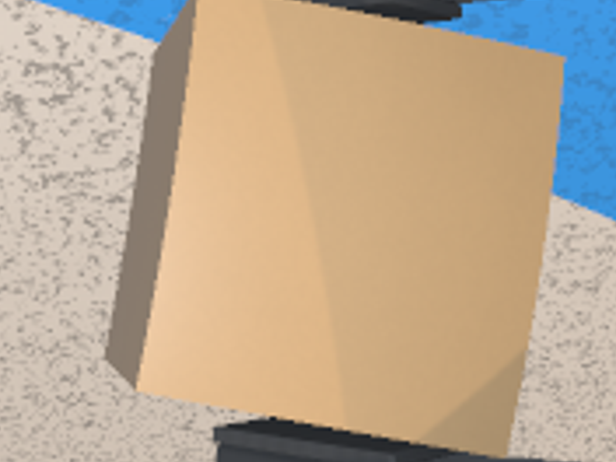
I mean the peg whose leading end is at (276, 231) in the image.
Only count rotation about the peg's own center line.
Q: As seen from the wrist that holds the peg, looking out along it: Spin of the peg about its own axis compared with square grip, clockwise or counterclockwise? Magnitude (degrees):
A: 10 degrees clockwise
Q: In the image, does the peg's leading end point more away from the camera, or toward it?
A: Away
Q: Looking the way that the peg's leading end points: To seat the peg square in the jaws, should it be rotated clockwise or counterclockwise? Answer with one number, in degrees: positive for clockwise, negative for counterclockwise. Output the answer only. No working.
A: -10
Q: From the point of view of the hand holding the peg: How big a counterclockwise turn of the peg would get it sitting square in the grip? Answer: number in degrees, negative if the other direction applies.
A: +10
